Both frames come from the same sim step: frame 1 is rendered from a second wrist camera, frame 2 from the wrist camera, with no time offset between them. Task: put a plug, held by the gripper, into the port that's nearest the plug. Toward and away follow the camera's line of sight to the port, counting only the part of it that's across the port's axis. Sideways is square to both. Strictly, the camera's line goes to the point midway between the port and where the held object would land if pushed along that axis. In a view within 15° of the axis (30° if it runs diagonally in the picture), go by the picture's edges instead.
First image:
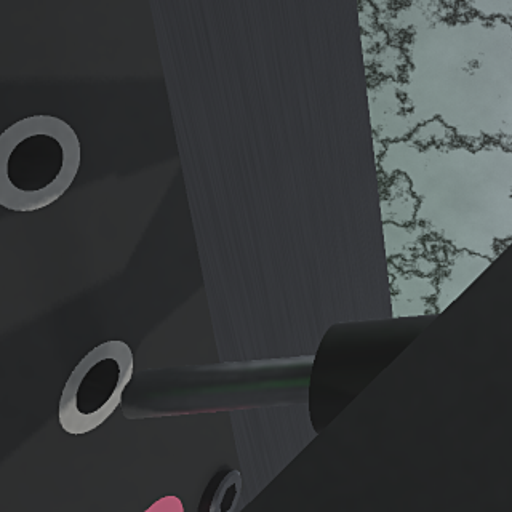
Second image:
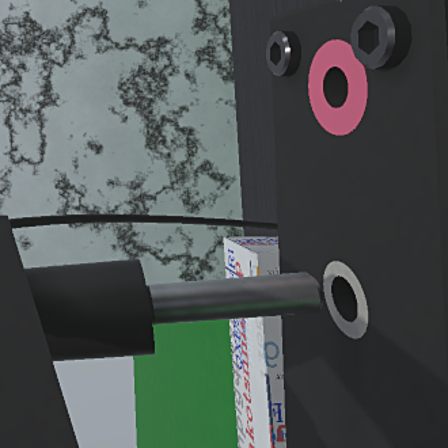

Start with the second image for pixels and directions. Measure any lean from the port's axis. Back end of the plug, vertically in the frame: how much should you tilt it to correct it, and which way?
4°, up
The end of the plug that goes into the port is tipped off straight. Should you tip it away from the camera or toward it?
away
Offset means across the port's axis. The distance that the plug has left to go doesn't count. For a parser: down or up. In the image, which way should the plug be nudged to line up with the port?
down
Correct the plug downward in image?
Yes
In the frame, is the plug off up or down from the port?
up
